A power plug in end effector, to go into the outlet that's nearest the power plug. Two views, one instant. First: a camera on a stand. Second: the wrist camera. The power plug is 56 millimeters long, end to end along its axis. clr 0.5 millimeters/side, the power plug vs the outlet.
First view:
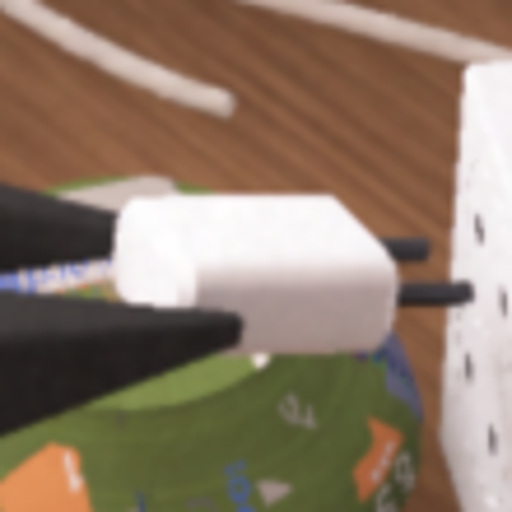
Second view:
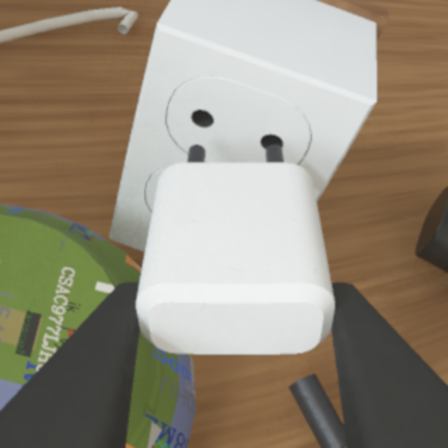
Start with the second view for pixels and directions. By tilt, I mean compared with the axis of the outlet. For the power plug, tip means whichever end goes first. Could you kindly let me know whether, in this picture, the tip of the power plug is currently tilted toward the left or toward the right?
The tip is tilted toward the left.

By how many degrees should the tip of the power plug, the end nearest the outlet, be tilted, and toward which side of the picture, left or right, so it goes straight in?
8° to the right

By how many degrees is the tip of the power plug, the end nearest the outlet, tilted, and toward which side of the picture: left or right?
8° to the left

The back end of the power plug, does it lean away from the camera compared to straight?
No

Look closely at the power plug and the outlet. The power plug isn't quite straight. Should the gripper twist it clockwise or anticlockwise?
clockwise

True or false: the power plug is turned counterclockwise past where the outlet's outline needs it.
True

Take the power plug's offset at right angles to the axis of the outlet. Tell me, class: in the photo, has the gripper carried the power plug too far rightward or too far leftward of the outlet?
It has carried it too far rightward.

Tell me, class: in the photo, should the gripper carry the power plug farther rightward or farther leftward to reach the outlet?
It should carry it farther leftward.
